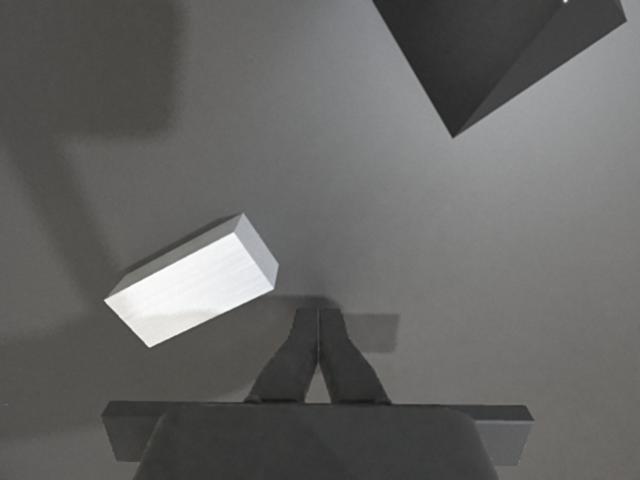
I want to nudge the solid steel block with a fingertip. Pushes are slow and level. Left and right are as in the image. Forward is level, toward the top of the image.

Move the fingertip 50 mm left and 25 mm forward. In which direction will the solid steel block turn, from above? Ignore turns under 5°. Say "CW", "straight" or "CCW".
CCW

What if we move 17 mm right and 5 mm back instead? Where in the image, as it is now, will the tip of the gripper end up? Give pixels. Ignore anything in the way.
(361, 332)

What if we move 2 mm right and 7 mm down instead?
(323, 311)
